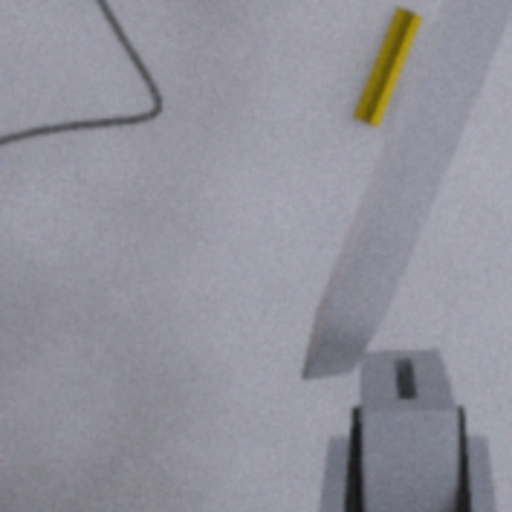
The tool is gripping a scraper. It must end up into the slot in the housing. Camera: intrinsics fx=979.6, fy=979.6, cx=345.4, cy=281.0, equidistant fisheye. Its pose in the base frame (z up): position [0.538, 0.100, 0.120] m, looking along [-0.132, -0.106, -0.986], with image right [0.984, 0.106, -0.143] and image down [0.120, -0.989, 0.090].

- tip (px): (327, 375)
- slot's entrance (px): (405, 377)
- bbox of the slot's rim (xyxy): [393, 358, 418, 399]
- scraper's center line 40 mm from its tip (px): (460, 54)
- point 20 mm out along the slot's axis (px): (402, 223)
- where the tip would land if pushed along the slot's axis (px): (328, 406)

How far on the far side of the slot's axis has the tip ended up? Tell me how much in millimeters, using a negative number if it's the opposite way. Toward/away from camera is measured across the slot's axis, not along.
-10.0

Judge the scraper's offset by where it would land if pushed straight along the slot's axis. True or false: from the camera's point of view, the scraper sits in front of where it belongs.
True

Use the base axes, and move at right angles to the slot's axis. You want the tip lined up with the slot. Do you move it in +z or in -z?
-z

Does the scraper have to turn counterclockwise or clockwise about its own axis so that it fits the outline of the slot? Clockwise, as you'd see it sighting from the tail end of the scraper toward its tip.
counterclockwise

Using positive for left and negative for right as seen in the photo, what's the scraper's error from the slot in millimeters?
+9.5 mm

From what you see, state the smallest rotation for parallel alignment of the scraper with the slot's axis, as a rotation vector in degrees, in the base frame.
[6, -2, 23]

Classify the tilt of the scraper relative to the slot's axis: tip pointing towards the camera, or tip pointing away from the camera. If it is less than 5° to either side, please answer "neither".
neither

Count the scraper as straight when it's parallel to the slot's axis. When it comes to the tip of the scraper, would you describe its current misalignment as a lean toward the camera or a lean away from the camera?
Toward

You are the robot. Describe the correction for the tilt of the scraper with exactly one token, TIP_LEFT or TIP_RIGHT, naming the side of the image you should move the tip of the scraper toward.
TIP_RIGHT

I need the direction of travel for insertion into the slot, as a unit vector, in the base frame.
[0.12, -0.98, -0.13]
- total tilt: 24°
